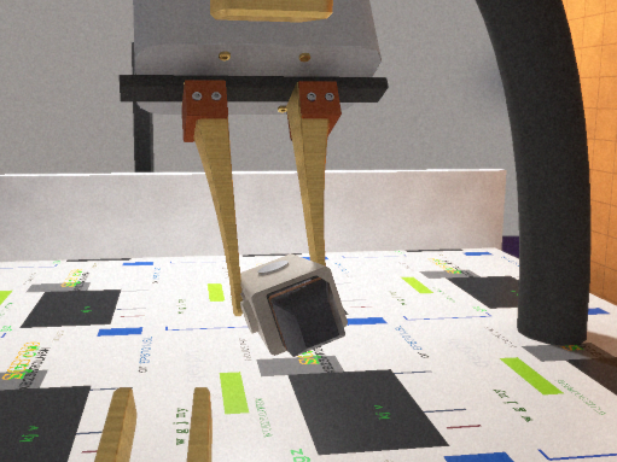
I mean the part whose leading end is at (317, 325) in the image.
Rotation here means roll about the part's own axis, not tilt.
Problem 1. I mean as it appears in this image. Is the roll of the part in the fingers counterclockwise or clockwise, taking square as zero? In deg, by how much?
Counterclockwise, 17 degrees

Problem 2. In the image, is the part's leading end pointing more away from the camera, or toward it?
Toward
